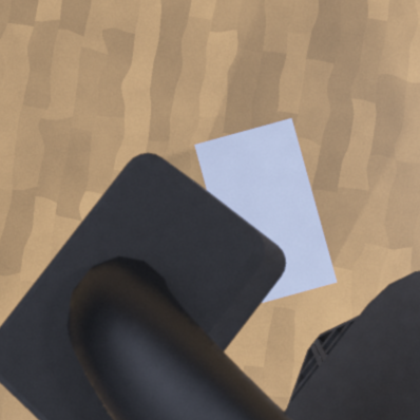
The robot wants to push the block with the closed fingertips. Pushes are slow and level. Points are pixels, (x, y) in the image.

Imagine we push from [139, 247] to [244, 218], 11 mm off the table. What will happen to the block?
It slides along with almost no turn.
